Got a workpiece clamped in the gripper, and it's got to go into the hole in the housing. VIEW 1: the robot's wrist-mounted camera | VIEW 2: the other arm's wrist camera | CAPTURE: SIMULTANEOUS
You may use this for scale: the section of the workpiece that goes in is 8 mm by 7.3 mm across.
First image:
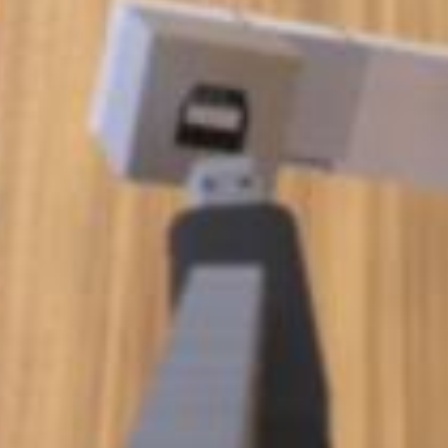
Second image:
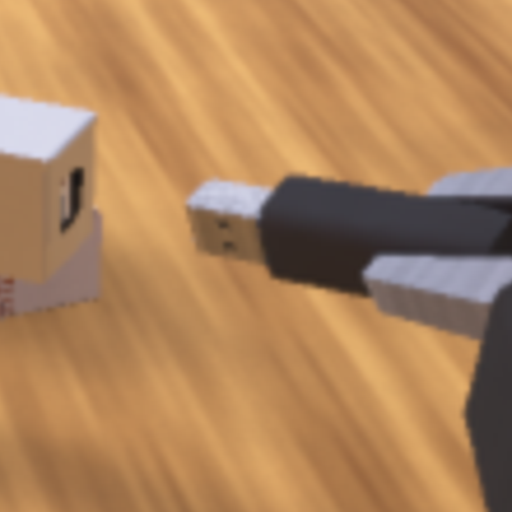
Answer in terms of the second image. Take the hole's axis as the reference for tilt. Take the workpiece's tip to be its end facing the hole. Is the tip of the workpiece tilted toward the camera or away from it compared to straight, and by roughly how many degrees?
Away from the camera, 15°

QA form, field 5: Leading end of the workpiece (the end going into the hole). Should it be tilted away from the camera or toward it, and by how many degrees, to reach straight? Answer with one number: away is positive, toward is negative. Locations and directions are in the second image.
-15°

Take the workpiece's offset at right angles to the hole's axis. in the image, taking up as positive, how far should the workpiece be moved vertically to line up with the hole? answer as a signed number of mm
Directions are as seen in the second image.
-1 mm

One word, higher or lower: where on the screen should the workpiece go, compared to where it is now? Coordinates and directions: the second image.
lower

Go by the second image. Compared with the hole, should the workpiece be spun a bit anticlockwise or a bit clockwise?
clockwise

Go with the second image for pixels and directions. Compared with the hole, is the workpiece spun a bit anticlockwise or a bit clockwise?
anticlockwise

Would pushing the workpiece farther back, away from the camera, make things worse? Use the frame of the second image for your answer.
No

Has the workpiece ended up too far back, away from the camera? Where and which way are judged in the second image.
No
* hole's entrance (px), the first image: (214, 118)
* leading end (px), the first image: (225, 187)
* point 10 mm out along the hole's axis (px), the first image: (234, 141)
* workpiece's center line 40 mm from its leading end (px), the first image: (255, 436)
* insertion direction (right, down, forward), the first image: [-0.32, -0.24, 0.92]
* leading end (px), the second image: (203, 212)
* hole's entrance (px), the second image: (72, 198)
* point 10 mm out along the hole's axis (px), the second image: (140, 210)
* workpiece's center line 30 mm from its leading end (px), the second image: (405, 248)
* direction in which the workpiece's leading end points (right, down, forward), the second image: [-0.76, -0.18, 0.63]
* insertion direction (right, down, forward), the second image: [-0.90, -0.19, 0.40]
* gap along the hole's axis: 20 mm
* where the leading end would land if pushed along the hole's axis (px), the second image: (65, 186)
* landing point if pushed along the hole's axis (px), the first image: (186, 136)
